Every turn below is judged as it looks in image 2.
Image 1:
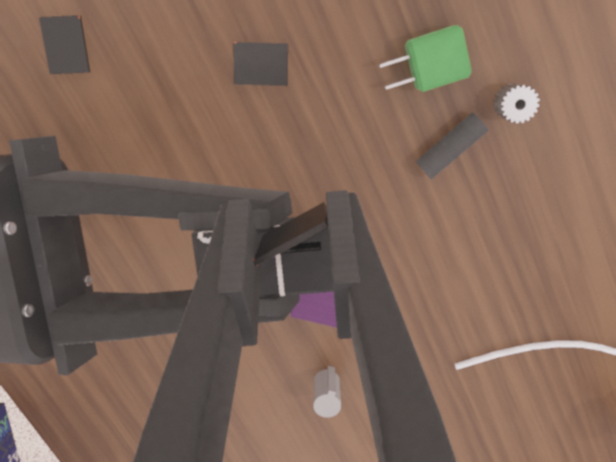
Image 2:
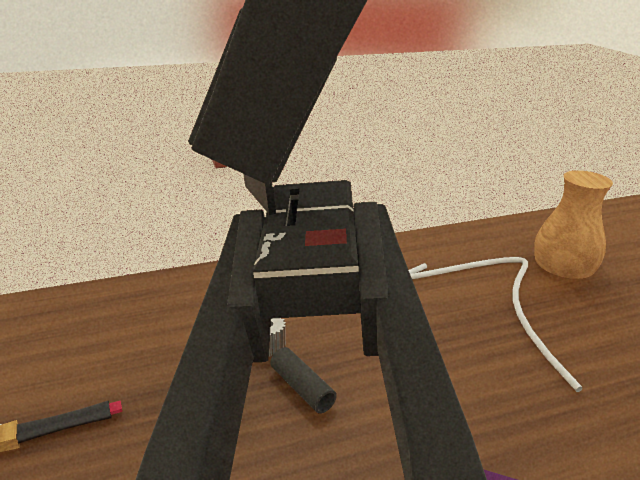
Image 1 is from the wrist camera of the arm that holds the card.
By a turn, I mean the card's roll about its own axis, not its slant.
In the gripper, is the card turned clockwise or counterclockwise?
counterclockwise
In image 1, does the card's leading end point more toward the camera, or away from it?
away
